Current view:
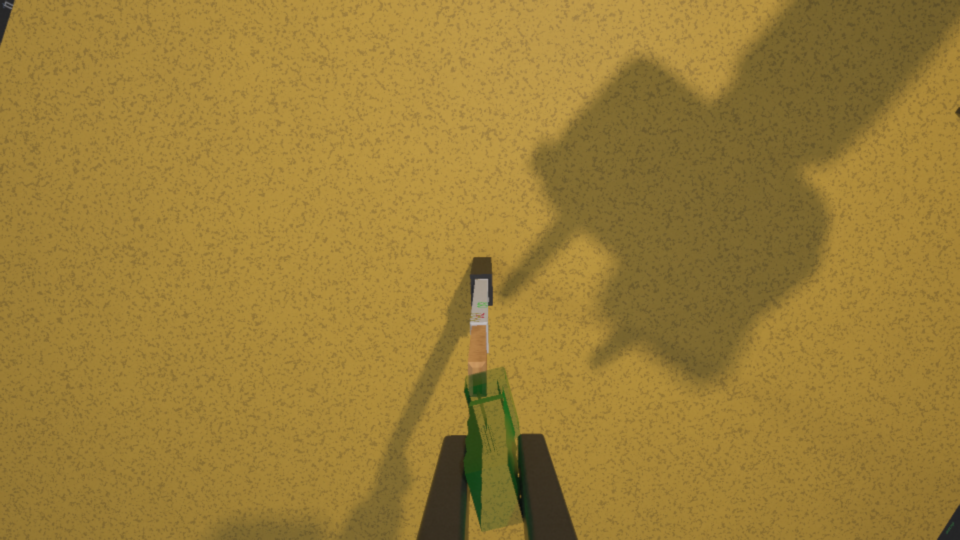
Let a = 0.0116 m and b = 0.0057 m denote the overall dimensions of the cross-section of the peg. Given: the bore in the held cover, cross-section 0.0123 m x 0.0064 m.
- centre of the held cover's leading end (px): (491,398)
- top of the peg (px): (477,381)
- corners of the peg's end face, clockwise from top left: (472,367), (481,367), (482,394), (473,394)
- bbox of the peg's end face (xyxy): [472, 367, 482, 394]
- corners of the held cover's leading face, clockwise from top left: (464,375), (504,365), (519,420), (479,430)
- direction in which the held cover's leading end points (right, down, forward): [0.01, -0.15, 0.99]
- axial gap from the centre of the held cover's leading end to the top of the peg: 1 mm
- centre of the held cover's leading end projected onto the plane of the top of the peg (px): (491,397)
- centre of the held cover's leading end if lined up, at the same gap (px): (477,381)
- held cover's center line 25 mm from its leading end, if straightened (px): (492,432)
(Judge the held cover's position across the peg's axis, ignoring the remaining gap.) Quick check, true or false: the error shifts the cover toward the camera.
False
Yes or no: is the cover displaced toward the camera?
No
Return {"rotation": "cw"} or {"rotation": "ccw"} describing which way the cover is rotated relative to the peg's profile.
{"rotation": "ccw"}
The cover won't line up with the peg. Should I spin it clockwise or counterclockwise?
Spin it 13° clockwise.
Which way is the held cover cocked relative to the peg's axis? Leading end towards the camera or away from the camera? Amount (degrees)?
0°
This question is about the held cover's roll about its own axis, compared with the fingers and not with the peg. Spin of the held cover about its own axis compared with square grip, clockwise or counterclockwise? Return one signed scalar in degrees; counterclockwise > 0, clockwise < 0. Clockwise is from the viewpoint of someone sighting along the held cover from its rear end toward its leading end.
+13
